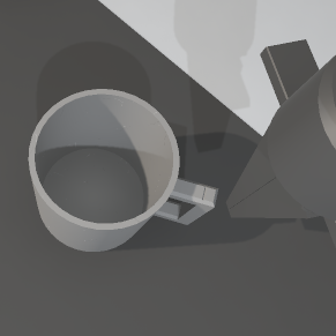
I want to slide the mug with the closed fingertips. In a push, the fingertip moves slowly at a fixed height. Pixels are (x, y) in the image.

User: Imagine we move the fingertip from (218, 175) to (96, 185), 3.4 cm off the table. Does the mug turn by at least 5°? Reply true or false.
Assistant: false

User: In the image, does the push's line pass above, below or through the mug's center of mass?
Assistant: Through it

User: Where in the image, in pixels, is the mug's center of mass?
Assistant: (104, 185)

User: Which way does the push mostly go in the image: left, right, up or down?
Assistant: left
